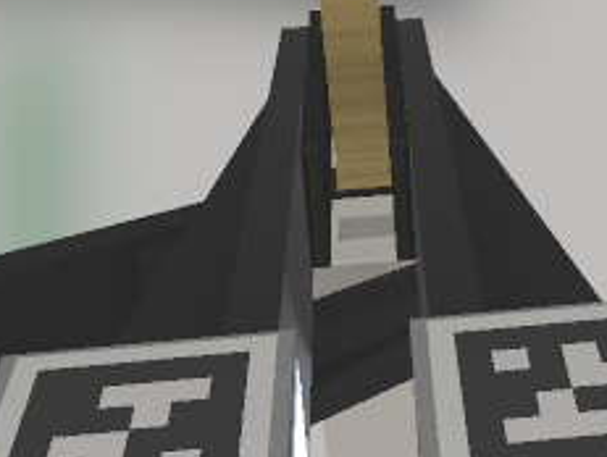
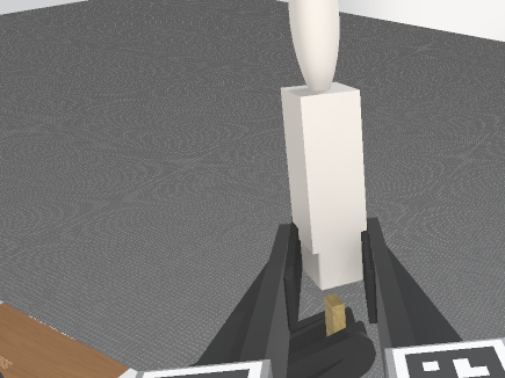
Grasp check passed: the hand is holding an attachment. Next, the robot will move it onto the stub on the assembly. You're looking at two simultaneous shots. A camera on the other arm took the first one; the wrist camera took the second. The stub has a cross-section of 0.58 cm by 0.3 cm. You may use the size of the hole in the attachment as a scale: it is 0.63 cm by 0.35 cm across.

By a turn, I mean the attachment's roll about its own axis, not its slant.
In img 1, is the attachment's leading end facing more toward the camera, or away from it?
toward

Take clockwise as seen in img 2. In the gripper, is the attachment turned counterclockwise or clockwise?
counterclockwise

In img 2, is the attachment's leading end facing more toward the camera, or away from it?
away

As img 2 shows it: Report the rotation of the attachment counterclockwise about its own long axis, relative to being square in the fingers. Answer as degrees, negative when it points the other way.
20.8

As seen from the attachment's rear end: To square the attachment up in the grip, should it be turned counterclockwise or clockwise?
clockwise

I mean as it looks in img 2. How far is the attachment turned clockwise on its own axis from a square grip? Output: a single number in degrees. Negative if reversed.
-20.8
